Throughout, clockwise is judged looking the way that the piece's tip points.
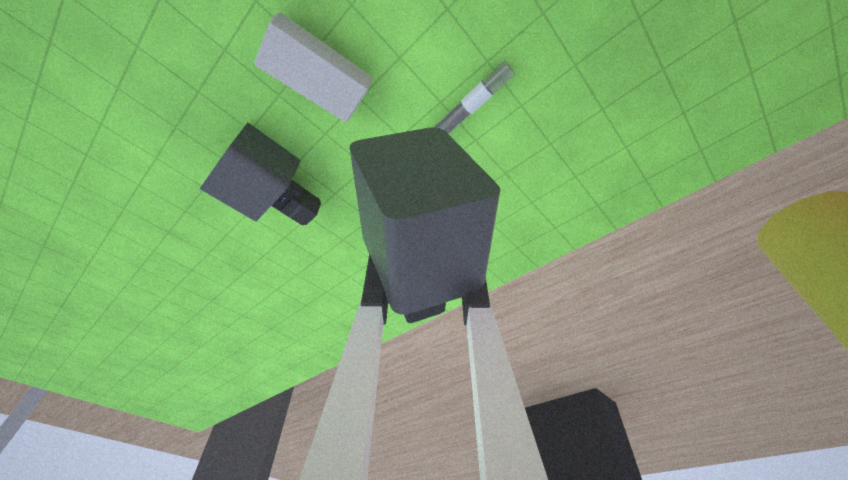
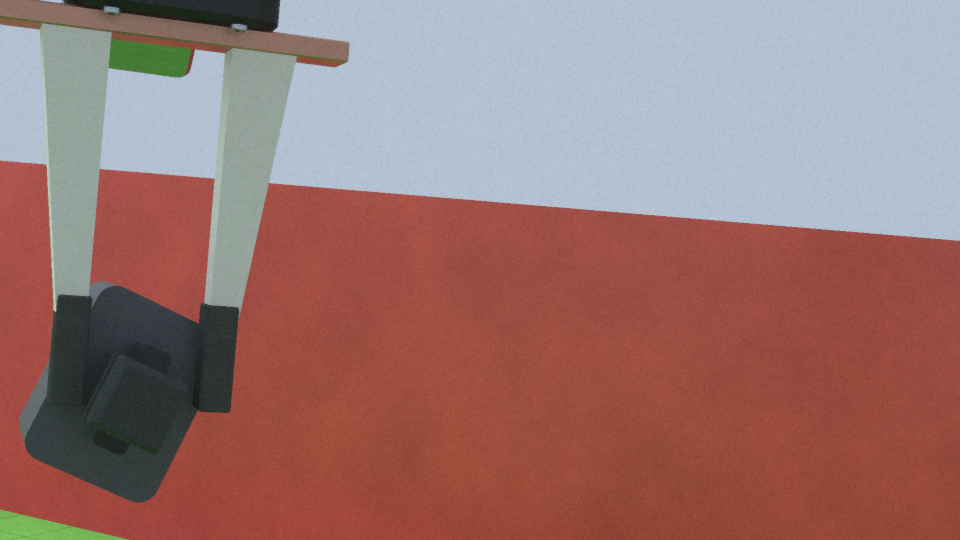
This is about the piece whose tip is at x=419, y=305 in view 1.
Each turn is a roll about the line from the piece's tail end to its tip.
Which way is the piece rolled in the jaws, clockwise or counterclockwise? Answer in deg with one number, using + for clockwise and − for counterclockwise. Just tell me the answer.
-22.1
